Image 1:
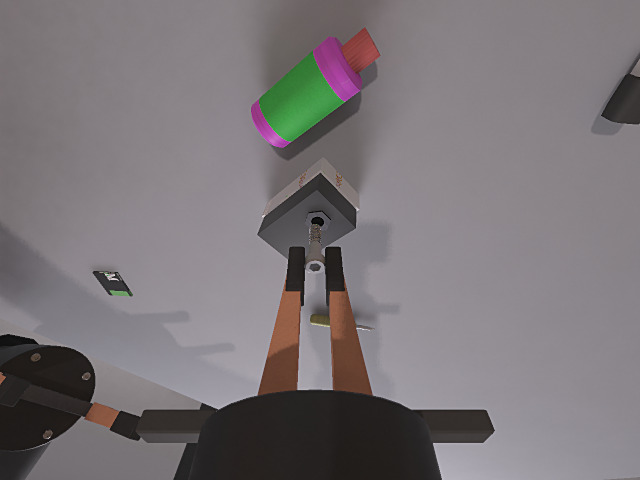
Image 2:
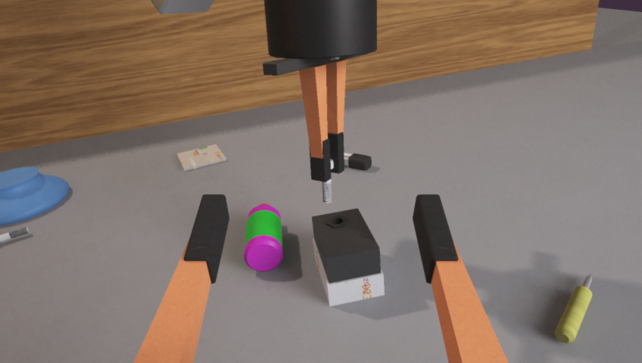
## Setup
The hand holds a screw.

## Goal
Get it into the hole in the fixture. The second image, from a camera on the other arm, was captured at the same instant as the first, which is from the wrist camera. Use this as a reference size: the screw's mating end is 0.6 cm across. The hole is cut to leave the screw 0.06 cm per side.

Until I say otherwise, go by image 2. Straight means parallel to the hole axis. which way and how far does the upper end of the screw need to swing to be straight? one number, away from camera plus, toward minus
-5.7°

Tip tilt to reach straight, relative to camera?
5.7° away from the camera.

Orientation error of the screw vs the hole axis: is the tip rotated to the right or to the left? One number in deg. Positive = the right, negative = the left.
-3.0

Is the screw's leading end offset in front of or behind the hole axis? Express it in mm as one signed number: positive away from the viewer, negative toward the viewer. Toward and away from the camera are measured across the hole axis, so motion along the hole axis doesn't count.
3.5

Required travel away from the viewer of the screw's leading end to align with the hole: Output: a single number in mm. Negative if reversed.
-3.5
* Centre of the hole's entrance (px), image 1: [317, 222]
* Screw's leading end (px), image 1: [315, 228]
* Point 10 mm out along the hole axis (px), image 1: [315, 233]
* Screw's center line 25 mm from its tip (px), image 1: [315, 263]
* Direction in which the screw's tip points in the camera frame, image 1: [0.00, -0.64, 0.77]
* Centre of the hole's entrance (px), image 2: [337, 221]
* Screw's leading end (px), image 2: [327, 201]
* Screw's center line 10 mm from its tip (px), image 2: [326, 186]
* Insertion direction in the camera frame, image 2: [0.10, 0.89, 0.45]
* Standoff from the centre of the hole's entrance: 13.2 mm
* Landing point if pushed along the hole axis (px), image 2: [329, 219]
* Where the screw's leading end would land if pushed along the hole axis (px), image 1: [317, 212]

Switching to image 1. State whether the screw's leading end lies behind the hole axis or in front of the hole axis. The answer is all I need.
In front
